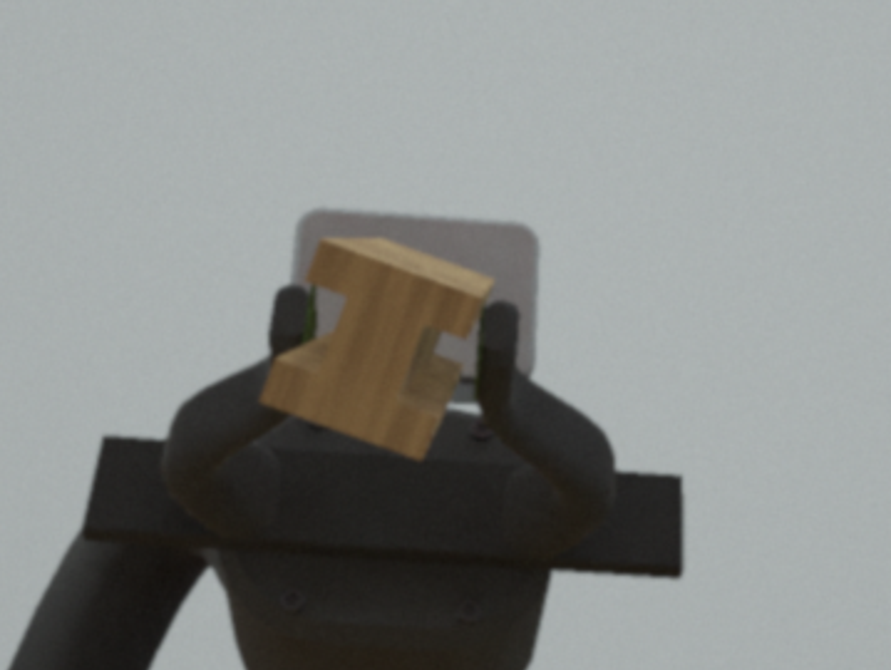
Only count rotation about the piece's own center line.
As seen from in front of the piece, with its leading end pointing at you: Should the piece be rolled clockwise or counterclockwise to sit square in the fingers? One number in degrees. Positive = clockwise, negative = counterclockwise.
-15
